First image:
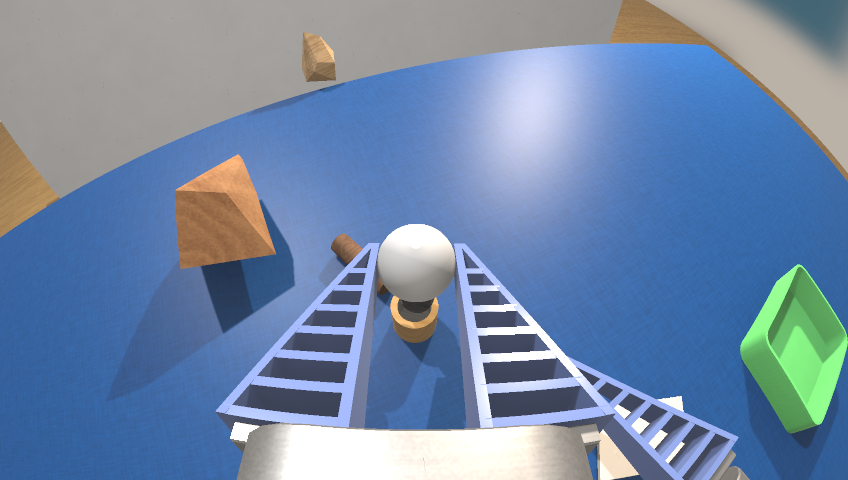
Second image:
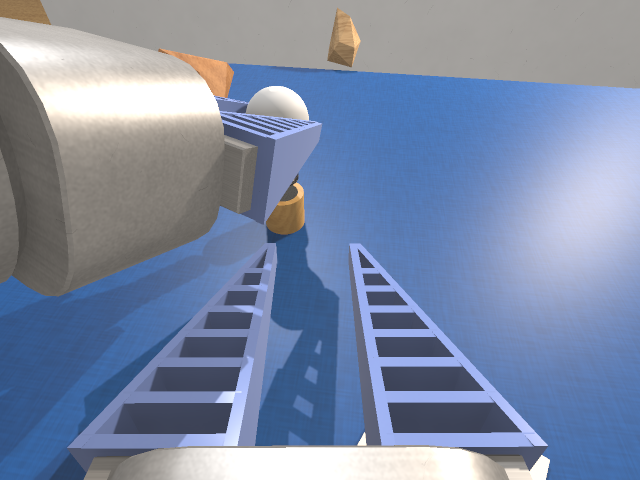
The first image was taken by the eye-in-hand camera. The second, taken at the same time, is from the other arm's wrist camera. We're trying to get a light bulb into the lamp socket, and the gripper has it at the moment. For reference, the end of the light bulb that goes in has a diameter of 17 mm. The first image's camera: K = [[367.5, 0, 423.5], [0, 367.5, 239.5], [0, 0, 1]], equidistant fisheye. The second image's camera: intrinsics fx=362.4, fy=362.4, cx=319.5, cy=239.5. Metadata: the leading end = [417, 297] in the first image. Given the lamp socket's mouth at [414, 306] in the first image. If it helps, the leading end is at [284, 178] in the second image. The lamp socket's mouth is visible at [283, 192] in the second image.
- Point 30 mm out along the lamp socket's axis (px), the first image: [413, 278]
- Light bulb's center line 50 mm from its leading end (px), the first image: [416, 245]
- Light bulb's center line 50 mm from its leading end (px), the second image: [274, 93]
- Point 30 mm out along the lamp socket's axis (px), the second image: [279, 146]
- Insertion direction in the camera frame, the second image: [-0.01, 0.70, 0.71]
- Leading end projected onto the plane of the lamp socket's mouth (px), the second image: [285, 192]
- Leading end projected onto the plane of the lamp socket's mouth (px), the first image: [417, 305]
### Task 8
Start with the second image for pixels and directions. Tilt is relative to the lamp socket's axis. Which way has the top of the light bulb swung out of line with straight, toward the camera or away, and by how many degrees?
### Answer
Toward the camera, 2°
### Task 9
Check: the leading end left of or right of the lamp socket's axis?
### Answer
Right
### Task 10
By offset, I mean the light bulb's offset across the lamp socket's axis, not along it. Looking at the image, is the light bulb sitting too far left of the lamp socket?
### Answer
No
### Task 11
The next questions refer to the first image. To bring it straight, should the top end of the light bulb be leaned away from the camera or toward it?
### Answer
Lean it 3 degrees away from the camera.
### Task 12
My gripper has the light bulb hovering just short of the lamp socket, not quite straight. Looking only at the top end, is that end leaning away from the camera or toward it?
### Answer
Toward the camera.
